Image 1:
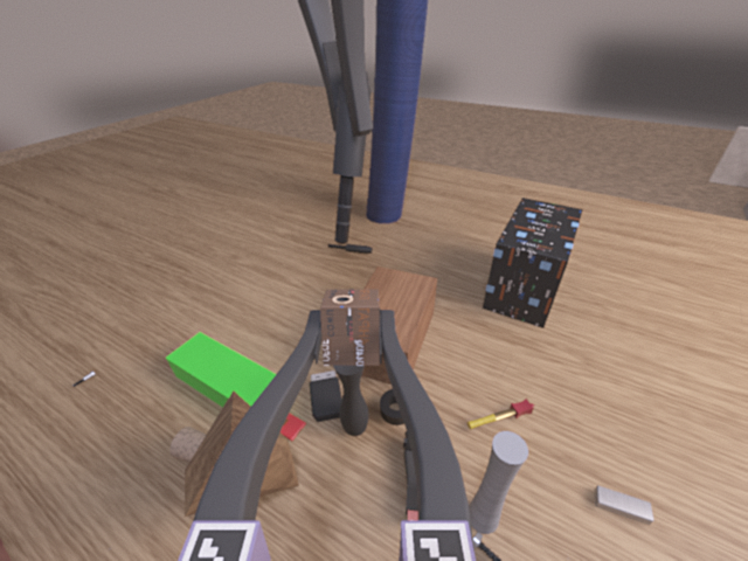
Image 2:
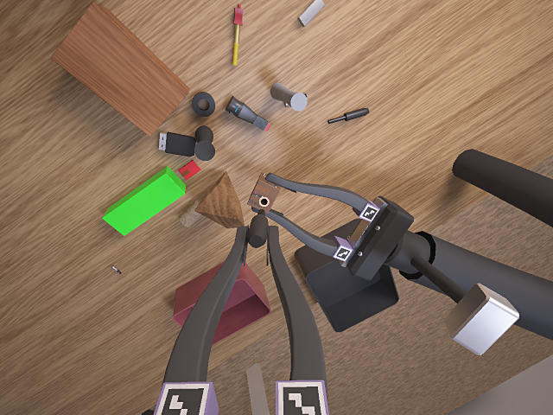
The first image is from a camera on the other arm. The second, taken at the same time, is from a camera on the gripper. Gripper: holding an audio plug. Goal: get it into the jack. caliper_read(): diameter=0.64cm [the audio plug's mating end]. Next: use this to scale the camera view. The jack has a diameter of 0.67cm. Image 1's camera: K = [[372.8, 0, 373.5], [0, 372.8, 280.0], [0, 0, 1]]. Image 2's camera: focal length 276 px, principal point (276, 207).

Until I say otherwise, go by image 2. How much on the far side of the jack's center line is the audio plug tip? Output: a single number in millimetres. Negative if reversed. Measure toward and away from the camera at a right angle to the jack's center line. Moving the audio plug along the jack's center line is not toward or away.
0.0
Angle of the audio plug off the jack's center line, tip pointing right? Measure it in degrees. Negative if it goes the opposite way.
-1
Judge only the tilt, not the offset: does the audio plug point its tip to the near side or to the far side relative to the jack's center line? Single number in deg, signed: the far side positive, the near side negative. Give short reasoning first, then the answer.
If it were straight, the audio plug would be seen about 22° from end-on
It's seen about 15° from end-on
Its back end leans 22 - 15 = 7° to the near side, so its tip points to the far side
Answer: 7
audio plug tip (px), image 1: (341, 242)
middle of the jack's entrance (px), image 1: (342, 299)
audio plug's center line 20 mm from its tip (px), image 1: (345, 198)
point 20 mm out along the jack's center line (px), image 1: (341, 259)
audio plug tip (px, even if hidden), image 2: (261, 212)
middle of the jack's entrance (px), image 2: (264, 201)
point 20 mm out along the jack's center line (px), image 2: (262, 209)
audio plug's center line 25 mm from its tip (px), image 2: (260, 220)
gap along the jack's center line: 28.0 mm
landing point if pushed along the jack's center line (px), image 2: (264, 201)
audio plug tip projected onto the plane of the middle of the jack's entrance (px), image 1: (342, 299)
